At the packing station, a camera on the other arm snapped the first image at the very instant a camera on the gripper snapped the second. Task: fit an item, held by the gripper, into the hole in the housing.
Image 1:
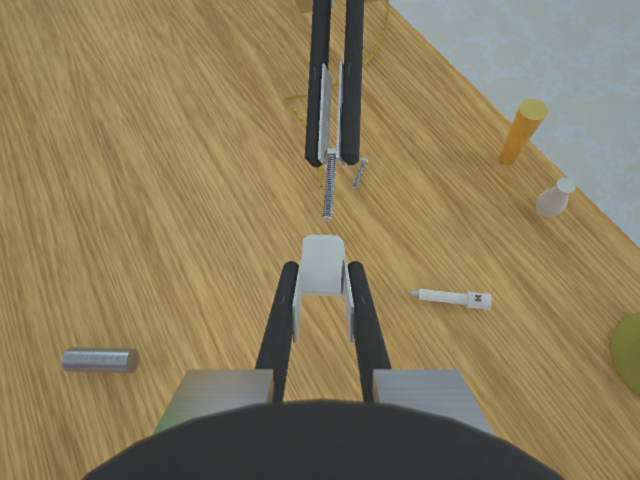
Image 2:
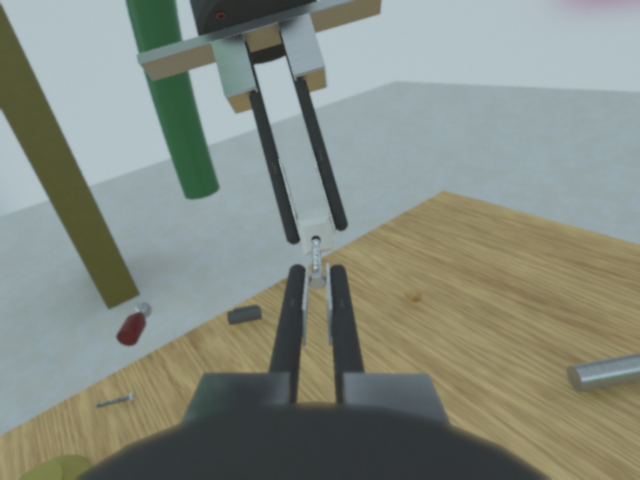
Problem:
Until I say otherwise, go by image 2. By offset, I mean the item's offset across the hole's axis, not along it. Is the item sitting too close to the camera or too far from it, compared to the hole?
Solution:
Too close

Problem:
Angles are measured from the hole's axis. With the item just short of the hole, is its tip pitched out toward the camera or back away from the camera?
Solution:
Out toward the camera

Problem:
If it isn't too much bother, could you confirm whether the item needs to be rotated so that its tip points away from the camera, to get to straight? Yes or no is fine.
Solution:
Yes

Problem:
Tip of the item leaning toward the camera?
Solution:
Yes
